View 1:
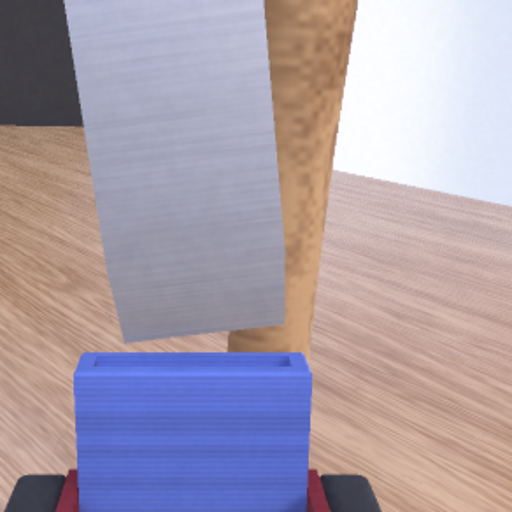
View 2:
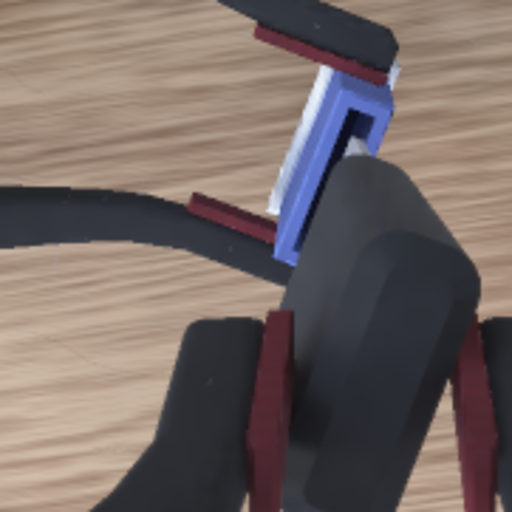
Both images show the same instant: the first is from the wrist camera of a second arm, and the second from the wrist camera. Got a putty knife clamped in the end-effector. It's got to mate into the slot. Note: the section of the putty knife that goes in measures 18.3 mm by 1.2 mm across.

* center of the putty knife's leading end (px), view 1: (204, 333)
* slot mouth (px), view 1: (192, 361)
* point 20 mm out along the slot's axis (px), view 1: (192, 168)
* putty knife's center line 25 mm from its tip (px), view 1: (174, 82)
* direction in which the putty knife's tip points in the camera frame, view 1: [0.12, 0.92, 0.36]
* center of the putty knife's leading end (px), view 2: (329, 198)
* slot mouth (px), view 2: (333, 184)
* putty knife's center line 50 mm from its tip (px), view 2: (346, 264)
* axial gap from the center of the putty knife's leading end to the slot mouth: 3 mm
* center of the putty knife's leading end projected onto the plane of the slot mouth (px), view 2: (329, 193)
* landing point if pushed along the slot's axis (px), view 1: (204, 361)
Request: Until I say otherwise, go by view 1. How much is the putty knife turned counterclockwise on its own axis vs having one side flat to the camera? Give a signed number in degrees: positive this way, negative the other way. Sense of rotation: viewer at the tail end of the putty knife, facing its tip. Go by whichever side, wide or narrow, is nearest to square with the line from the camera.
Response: -1
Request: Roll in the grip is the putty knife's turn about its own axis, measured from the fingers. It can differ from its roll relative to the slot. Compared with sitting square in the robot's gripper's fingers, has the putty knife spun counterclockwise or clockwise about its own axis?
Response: clockwise
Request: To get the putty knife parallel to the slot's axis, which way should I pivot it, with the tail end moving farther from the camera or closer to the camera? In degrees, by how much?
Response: farther, 1 degree
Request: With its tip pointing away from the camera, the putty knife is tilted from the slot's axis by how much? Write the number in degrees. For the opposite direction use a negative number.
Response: +1
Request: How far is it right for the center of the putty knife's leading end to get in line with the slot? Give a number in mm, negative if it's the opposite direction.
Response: -1
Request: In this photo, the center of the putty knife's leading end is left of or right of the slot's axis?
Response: right
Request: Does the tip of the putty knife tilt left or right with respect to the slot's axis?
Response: right
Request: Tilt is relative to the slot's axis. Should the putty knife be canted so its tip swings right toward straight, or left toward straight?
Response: Left
